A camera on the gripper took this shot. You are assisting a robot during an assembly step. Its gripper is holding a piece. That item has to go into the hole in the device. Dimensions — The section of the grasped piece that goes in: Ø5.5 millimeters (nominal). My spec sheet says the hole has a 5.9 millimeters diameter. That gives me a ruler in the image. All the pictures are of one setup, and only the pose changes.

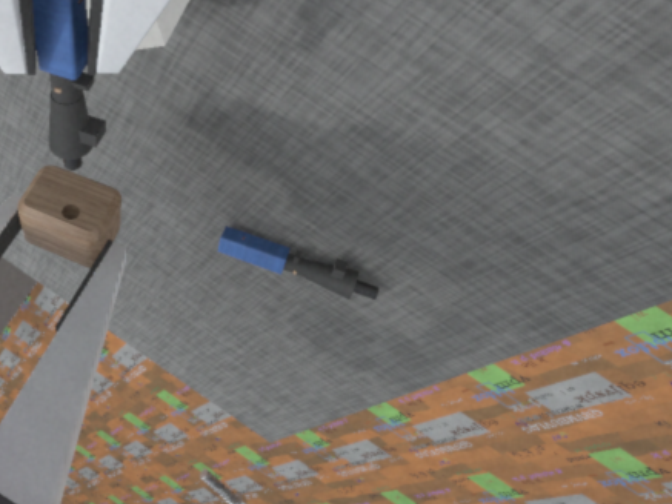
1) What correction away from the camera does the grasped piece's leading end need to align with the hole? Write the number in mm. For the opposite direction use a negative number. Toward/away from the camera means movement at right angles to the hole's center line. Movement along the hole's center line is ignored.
1

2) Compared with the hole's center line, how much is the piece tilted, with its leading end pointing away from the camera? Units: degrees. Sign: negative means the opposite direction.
-2

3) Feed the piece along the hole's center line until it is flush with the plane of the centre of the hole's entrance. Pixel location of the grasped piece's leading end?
(76, 214)

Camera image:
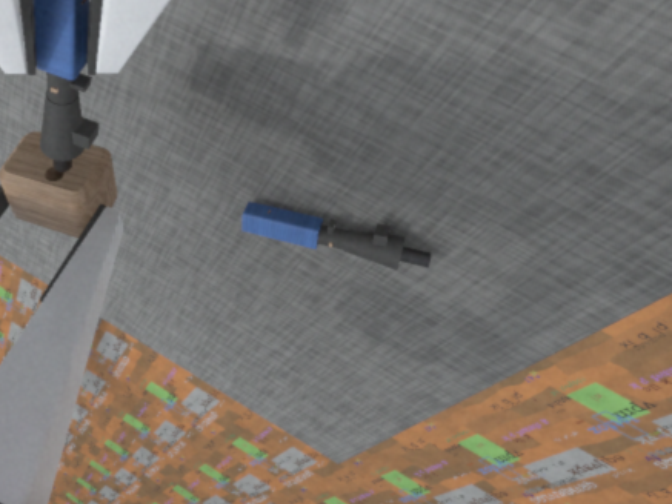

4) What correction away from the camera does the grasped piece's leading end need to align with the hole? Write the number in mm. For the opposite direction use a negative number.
2

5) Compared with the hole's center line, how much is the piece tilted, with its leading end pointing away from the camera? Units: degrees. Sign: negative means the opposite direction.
4

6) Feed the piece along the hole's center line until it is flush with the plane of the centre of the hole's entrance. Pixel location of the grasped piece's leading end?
(65, 174)

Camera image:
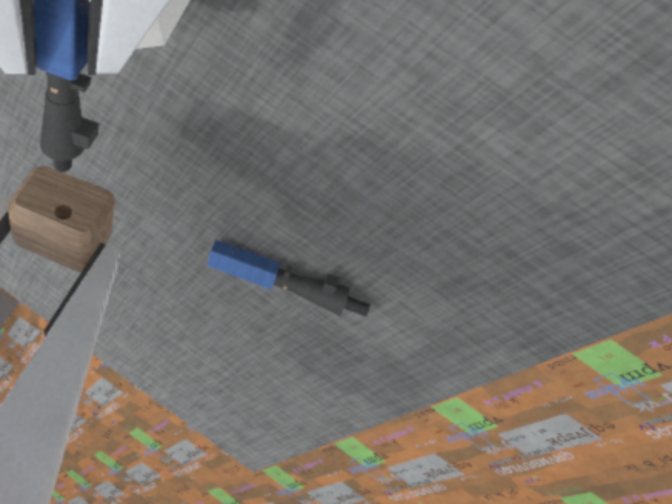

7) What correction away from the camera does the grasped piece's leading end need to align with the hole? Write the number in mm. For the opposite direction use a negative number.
0

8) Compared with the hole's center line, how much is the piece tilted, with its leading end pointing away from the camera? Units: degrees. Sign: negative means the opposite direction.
0

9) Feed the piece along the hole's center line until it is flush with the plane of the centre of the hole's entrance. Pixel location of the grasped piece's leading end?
(63, 212)

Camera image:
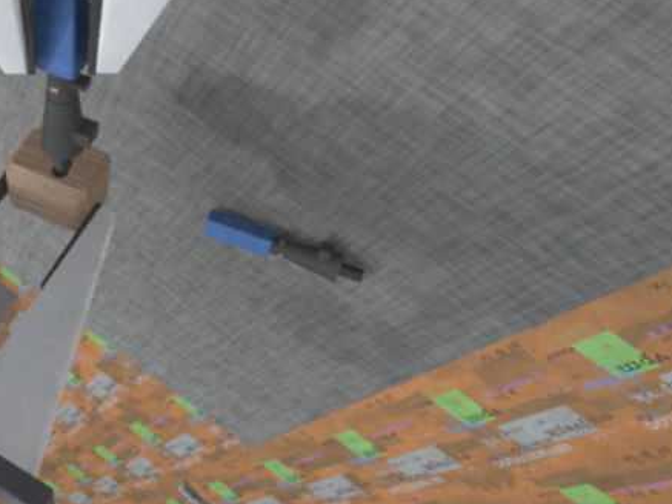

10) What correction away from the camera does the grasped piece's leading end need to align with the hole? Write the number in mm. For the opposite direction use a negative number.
11

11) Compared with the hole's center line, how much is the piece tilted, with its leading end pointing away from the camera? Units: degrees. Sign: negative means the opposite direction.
0

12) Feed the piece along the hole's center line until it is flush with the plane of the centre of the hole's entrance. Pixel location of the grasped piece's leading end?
(63, 198)

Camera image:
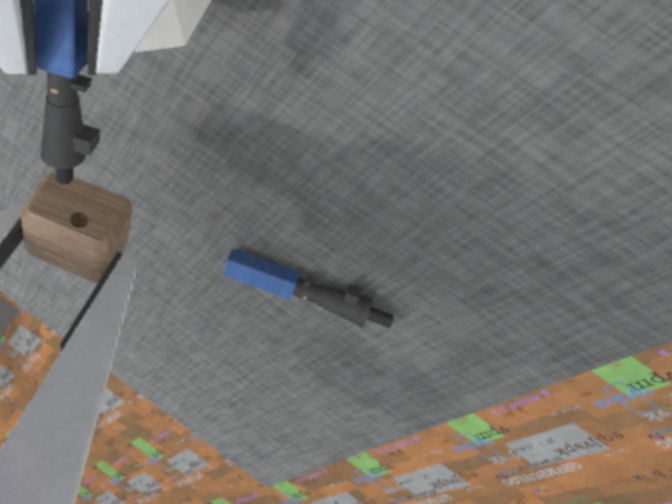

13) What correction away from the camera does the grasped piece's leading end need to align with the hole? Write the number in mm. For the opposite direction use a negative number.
-1

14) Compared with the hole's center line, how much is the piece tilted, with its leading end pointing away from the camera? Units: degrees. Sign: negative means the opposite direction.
-7

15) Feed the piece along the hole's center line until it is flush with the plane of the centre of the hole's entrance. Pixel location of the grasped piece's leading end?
(64, 216)

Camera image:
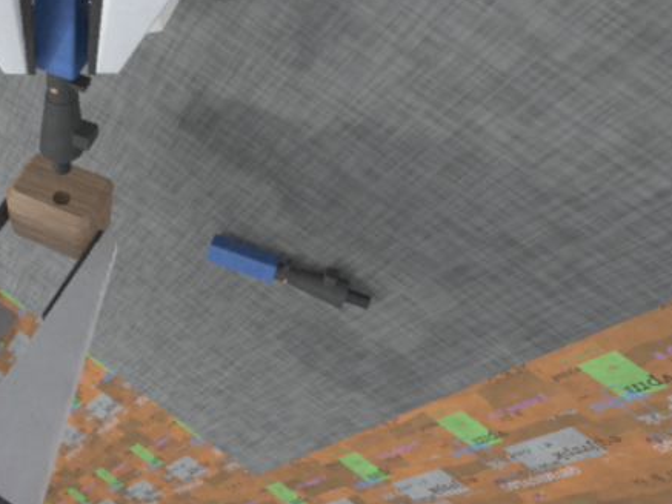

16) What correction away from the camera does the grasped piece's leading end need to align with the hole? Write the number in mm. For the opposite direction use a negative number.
5

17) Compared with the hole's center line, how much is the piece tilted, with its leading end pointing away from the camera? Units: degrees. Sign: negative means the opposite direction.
0

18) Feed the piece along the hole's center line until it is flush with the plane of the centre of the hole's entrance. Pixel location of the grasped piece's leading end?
(62, 210)

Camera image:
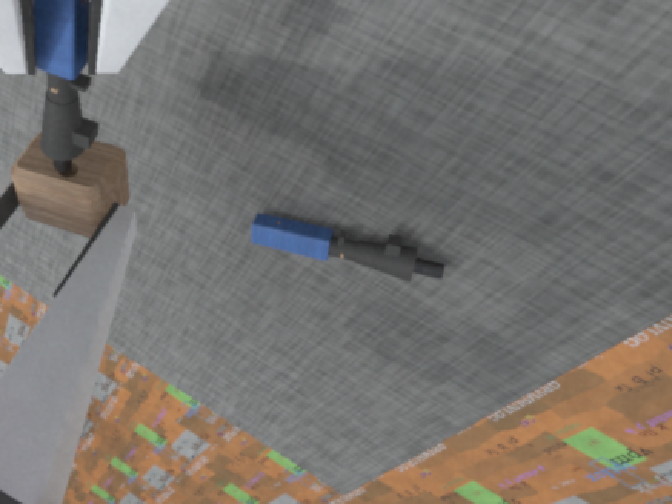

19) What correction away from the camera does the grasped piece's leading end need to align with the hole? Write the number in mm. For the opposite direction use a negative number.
0

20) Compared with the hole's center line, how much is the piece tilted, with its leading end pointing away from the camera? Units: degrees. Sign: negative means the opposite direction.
6

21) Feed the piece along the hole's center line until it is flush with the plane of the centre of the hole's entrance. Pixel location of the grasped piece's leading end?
(63, 170)

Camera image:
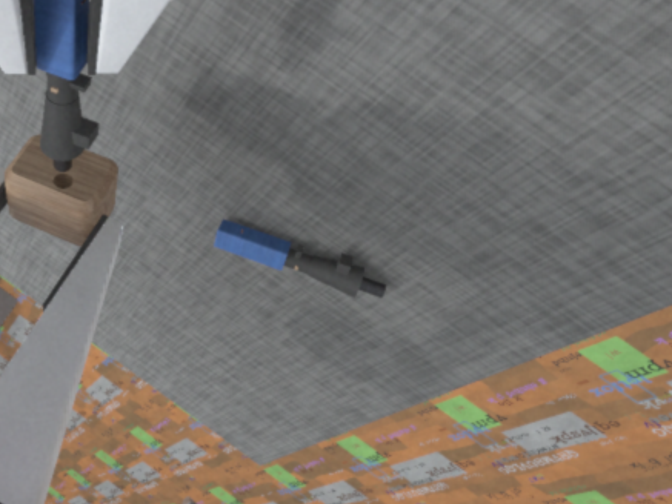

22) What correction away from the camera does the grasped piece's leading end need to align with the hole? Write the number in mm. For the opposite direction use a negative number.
0

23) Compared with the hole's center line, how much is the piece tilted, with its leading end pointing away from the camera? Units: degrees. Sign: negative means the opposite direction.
0

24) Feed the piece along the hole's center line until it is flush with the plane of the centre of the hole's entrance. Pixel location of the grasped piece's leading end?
(63, 181)
